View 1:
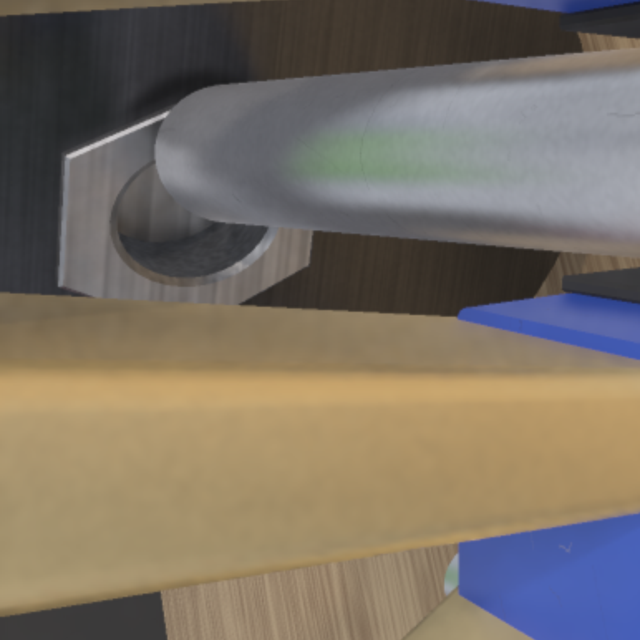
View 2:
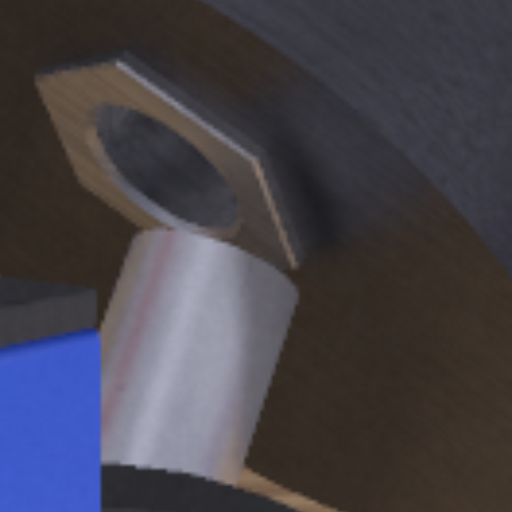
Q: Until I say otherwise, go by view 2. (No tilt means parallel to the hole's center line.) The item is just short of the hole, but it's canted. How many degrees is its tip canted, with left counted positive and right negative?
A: +18°
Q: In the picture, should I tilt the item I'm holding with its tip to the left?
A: No
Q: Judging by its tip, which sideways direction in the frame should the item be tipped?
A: Right
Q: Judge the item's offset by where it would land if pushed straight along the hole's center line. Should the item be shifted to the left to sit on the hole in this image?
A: Yes
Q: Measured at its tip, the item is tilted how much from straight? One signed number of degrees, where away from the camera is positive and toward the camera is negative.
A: -4°
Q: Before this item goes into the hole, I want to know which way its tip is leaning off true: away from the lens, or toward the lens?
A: Toward the lens
